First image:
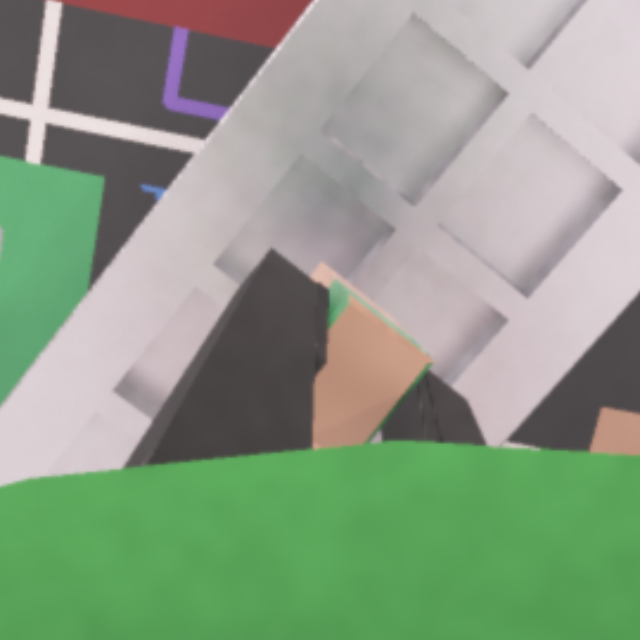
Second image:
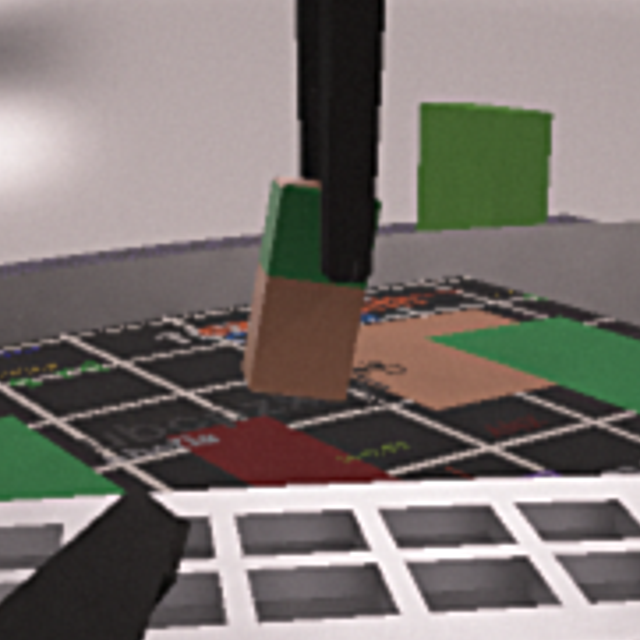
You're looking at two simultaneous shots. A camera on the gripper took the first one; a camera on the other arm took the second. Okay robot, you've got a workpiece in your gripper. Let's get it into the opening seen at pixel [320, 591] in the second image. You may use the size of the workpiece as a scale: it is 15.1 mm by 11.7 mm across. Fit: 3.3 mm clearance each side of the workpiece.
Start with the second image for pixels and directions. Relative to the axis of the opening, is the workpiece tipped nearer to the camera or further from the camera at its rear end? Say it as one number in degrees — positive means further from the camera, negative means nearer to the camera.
+1

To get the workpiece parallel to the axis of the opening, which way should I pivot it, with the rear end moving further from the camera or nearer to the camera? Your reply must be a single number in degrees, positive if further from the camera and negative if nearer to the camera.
-1

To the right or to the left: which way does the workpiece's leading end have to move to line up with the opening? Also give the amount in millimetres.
5 mm right

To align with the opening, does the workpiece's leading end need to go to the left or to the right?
Right

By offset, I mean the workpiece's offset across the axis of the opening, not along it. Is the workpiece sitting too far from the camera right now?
Yes

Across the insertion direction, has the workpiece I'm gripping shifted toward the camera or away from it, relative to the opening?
It has shifted away from the camera.

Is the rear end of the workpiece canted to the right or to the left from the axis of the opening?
Right

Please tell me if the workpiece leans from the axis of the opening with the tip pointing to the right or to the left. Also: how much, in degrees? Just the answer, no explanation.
9 degrees left
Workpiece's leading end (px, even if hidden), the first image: (320, 334)
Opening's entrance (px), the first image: (418, 336)
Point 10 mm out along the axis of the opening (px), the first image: (423, 356)
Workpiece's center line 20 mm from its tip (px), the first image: (336, 363)
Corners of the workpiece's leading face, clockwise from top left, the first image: (322, 268), (384, 316), (319, 399), (256, 351)
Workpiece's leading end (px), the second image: (291, 386)
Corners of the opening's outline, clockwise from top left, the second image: (245, 569), (377, 562), (401, 615), (257, 623)
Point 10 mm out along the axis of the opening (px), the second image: (322, 532)
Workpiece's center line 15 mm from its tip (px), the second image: (307, 295)
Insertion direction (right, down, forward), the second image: [0.00, 0.88, 0.47]
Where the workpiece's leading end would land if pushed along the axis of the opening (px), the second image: (290, 546)
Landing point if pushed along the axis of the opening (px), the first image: (323, 282)

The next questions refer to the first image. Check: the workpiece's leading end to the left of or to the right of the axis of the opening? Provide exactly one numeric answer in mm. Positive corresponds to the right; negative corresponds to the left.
-14

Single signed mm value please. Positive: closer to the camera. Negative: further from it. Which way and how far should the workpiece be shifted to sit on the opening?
-10

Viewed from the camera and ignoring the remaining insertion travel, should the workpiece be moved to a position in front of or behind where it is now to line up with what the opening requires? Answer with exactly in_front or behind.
behind
